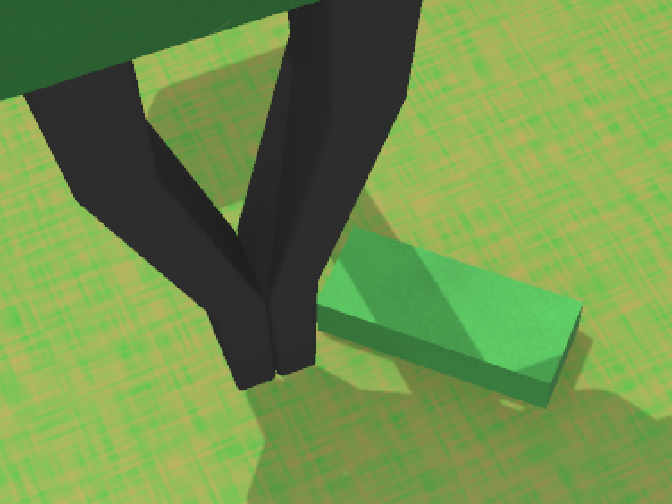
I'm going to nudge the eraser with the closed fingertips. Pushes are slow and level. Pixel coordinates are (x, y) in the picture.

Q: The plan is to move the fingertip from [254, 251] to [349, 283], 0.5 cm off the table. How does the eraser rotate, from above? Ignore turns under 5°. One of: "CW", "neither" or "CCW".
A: neither
